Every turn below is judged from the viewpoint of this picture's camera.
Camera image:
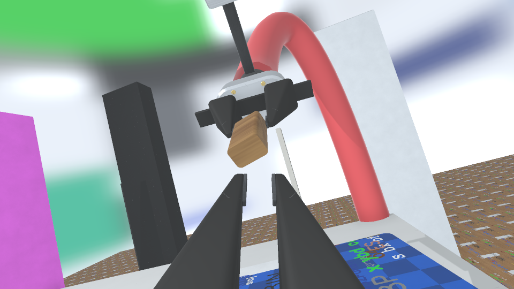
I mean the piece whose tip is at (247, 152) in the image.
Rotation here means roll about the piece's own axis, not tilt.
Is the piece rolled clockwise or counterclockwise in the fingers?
Counterclockwise
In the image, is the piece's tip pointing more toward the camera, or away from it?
Toward
